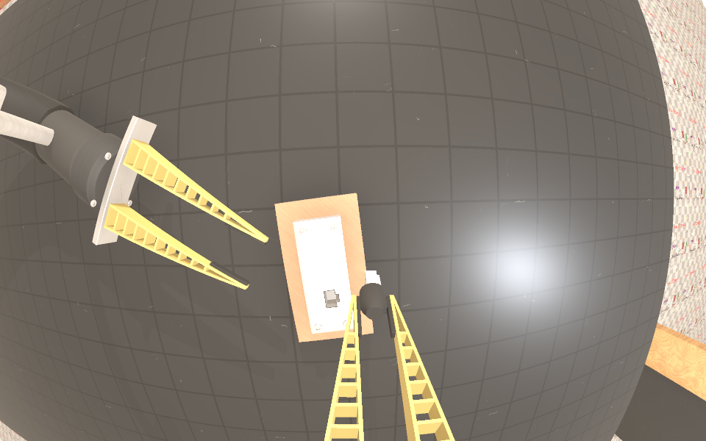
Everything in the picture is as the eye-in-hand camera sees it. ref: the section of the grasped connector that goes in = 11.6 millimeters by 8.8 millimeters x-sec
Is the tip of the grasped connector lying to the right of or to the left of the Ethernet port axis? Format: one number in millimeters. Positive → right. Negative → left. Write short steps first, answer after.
Leading end at (369, 278), Ethernet port at (330, 299)
Gap along the axis ≈ 15.9 mm
Pushed straight in, it lands at (367, 271)
Its miss has a component of 40.5 px right
Scale that way ≈ 1.5 px/mm
Offset = 40.5 / 1.5 = 27.0 mm
Answer: 27.0

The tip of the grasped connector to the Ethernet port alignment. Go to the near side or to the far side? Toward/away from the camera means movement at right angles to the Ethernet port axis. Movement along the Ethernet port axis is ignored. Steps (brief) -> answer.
Leading end at (369, 278), Ethernet port at (330, 299)
Gap along the axis ≈ 15.9 mm
Pushed straight in, it lands at (367, 271)
Its miss has a component of 22.1 px to the near side
Scale that way ≈ 1.41 px/mm
Offset = 22.1 / 1.41 = 15.7 mm
Answer: far side

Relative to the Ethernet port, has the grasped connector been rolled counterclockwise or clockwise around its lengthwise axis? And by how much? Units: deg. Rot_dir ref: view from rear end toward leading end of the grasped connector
clockwise, 8°

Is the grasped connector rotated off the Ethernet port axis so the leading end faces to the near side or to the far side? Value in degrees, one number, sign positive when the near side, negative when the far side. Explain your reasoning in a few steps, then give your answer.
If it were straight, the grasped connector would be seen about 18° from end-on
It's seen about 33° from end-on
Its rear end leans 33 - 18 = 15° to the far side, so its leading end points to the near side
Answer: 15
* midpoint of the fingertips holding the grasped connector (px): (372, 298)
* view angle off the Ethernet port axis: 21°
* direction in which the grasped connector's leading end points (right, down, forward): [-0.03, -0.37, 0.93]
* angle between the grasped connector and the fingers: 7°
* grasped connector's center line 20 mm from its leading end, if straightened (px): (374, 288)
